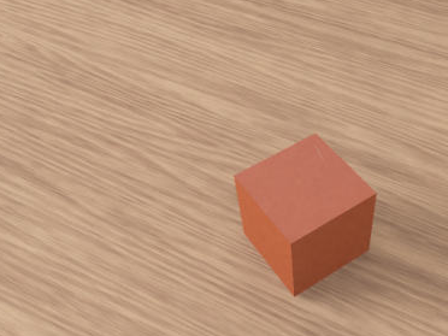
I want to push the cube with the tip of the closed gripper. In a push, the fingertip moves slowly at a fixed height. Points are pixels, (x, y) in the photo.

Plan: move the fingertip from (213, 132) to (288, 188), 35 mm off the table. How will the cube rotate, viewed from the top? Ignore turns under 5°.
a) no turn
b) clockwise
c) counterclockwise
a

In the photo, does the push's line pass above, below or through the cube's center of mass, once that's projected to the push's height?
Through it

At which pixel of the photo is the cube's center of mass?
(304, 214)

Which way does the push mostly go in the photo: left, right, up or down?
right
